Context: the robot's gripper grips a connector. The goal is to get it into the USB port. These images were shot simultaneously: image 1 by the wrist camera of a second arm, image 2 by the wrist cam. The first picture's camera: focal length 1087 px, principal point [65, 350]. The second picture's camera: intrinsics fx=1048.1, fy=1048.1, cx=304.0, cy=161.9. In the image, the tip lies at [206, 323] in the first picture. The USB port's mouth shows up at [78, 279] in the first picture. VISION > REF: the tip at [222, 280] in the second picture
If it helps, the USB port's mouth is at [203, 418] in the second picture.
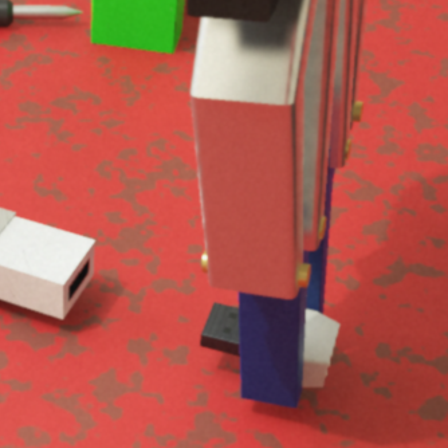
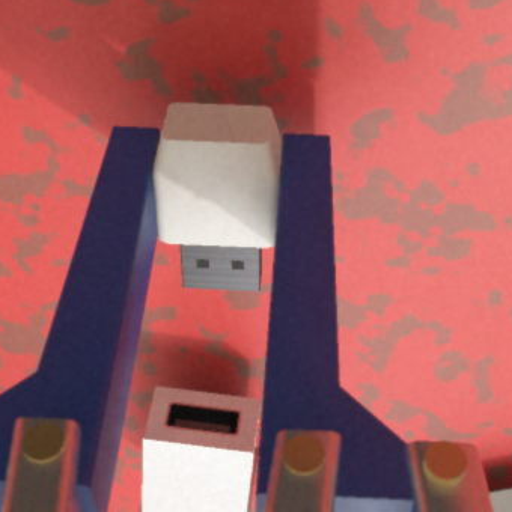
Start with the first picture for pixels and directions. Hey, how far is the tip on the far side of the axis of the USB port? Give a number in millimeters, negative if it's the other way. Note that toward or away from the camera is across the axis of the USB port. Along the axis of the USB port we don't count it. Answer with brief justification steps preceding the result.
The first picture: tip at [206, 323], USB port at [78, 279]
The second picture: tip at [222, 280], USB port at [203, 418]
Let g be the gap along the axis, d the offset away from the first picture's camera, and s the offset downward in the first picture
s ≈ 1.0 mm
In the first picture it looks 33.0 mm out along the axis: 0.95 g + 0.3 d = 33.0
In the second picture it looks 1.5 mm across the axis (right is positive): -0.66 d + 0.75 s = 1.5
Solving: g = 35.1 mm, d = -1.1 mm
So: -1.1

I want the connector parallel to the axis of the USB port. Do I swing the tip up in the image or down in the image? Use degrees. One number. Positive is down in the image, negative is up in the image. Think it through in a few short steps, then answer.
Tip at [206, 323]
30 mm back along its center line: [328, 354]
If it were straight, that would be at [326, 361]
The difference has a component of 7.2 px up in the image
At about 4.23 px/mm, that's 7.2 / 4.23 = 1.7 mm
Its tail end leans asin(1.7 / 30) = 3° that way, so its tip points down in the image
So: -3

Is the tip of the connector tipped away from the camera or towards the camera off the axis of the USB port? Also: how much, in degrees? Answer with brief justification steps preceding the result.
If it were straight, the connector would be seen about 79° from end-on
It's seen about 82° from end-on
Its tail end leans 82 - 79 = 3° away from the camera, so its tip points towards the camera
So: 3° towards
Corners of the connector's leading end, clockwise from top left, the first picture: [213, 301], [212, 314], [199, 346], [200, 333]
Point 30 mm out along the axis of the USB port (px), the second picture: [211, 301]
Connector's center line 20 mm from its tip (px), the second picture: [219, 182]
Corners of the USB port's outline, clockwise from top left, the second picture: [171, 403], [239, 412], [236, 434], [166, 425]
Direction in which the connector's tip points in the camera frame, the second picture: [-0.03, 0.78, 0.63]
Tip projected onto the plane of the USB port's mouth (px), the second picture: [211, 419]
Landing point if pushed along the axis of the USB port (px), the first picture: [76, 283]

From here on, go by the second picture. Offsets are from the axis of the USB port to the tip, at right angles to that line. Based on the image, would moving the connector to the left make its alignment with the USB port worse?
No
